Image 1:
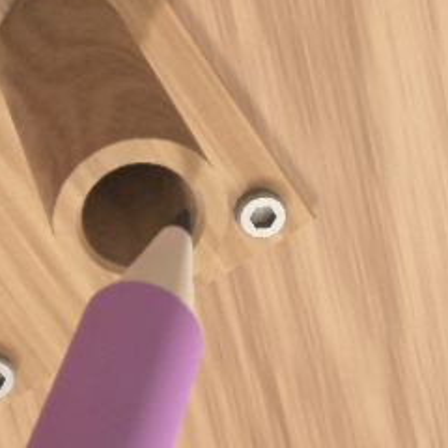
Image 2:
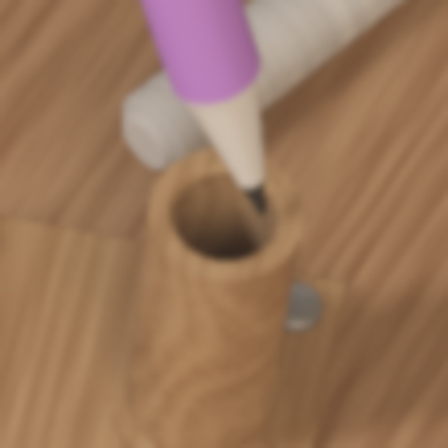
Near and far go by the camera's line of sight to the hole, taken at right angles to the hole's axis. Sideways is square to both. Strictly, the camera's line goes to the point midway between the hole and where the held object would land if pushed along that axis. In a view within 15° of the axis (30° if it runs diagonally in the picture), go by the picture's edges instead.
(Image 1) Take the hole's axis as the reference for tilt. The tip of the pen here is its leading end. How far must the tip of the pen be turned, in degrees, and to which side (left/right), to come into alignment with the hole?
22 degrees, left
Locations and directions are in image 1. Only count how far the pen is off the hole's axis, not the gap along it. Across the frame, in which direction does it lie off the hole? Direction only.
right
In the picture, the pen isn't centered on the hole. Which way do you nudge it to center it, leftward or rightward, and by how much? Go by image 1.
Leftward, 4.0 mm
